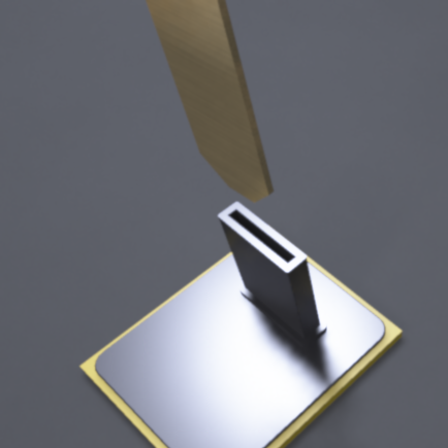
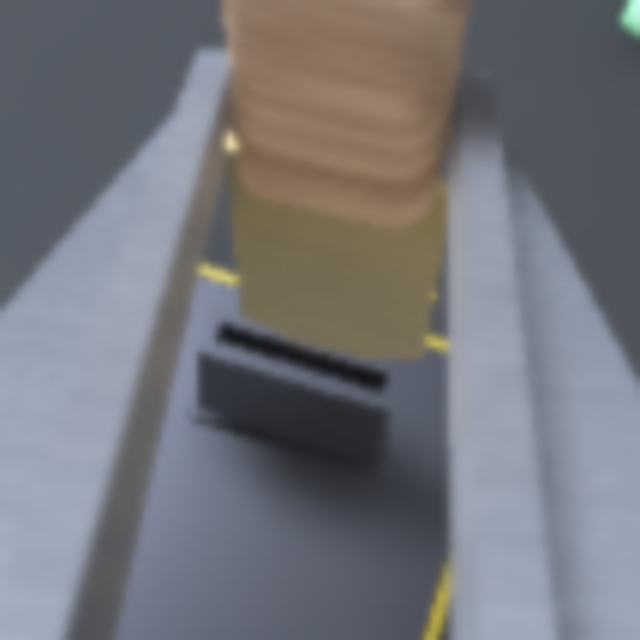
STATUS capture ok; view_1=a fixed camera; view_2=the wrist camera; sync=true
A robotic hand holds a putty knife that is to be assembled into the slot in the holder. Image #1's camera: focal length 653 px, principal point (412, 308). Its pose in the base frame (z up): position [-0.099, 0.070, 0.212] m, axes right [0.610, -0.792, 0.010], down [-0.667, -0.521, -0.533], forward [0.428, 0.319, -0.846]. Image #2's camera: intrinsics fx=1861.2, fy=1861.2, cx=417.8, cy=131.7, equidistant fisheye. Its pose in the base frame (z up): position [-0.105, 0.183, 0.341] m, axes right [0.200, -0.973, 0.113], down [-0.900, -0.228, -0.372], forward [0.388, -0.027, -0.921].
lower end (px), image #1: (242, 194)
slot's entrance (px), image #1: (261, 235)
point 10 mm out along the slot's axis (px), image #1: (255, 214)
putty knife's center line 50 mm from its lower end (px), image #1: (189, 21)
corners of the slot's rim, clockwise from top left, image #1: (227, 215), (236, 208), (296, 256), (287, 264)
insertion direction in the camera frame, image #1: [-0.01, 0.53, 0.85]
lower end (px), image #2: (332, 348)
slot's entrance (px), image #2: (301, 357)
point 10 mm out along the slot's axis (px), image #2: (305, 341)
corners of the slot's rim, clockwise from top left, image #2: (220, 320), (390, 373), (383, 394), (213, 341)
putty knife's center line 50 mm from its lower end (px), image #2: (337, 219)
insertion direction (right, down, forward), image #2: [-0.11, 0.37, 0.92]
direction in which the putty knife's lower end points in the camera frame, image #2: [-0.06, 0.42, 0.90]
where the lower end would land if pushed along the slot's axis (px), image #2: (320, 390)
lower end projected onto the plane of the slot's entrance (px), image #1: (260, 251)
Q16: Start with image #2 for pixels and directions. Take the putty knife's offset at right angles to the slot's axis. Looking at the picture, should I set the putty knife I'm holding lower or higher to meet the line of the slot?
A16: higher
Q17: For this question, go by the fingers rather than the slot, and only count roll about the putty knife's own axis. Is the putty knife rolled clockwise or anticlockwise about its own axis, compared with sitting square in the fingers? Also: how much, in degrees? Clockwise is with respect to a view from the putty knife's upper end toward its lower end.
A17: clockwise, 9°
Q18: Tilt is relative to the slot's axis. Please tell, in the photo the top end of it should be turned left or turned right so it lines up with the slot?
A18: right
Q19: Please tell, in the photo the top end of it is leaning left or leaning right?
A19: left
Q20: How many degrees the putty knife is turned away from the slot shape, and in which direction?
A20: 3° counterclockwise
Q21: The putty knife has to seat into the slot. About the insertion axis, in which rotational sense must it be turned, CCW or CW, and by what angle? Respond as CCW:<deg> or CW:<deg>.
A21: CW:3
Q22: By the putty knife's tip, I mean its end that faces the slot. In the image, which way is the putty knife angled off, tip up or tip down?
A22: Tip down
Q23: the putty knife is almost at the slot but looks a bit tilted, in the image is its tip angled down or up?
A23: its tip is angled down.
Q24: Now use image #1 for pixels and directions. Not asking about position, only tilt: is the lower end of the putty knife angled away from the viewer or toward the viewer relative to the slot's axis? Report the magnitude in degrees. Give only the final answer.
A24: toward, 4°
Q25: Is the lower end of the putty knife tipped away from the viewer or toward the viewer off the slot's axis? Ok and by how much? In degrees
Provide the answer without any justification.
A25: toward, 4°
